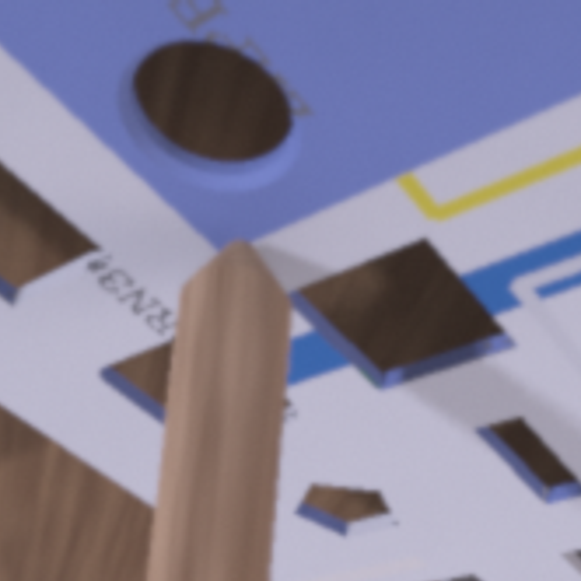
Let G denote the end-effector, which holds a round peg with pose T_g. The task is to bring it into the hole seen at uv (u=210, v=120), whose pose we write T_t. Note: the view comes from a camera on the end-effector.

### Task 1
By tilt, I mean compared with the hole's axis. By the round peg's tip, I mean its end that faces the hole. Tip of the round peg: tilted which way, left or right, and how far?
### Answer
4° to the left

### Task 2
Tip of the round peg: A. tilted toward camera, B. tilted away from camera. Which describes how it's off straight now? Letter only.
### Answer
B

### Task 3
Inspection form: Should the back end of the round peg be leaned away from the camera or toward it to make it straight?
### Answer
The back end should be leaned 3° away from the camera.

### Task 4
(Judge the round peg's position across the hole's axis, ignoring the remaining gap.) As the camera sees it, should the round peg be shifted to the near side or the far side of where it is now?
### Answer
the near side

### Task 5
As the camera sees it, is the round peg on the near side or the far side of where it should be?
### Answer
the far side

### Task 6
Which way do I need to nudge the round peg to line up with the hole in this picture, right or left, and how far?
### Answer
Left, 4 mm

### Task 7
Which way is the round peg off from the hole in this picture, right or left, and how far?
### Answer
Right, 4 mm

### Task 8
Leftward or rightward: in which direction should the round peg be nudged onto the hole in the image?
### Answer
Leftward
